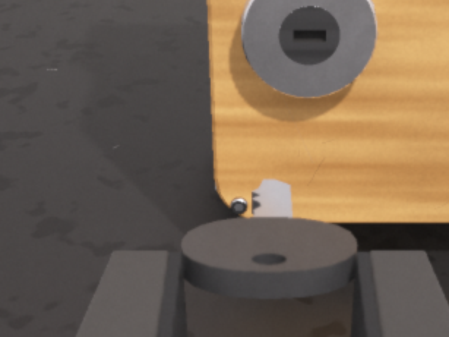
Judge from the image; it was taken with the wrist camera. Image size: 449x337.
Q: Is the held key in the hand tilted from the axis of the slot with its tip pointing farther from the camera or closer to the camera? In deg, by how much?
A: farther, 16°

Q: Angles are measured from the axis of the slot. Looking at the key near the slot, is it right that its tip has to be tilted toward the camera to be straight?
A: Yes

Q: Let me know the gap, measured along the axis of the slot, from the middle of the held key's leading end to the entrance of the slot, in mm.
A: 58.8 mm

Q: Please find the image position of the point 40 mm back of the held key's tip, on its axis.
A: (269, 279)

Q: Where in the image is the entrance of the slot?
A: (309, 36)

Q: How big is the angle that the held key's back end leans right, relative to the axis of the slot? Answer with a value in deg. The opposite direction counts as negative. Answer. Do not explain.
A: +1

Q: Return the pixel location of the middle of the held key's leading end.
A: (269, 186)

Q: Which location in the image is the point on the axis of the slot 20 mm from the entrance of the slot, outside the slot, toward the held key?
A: (313, 80)

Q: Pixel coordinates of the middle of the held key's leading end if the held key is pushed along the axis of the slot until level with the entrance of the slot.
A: (269, 31)

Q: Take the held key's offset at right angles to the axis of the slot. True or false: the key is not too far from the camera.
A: True

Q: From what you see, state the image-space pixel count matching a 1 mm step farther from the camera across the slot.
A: 4.9

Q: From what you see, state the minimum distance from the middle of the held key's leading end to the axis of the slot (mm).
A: 8.0 mm
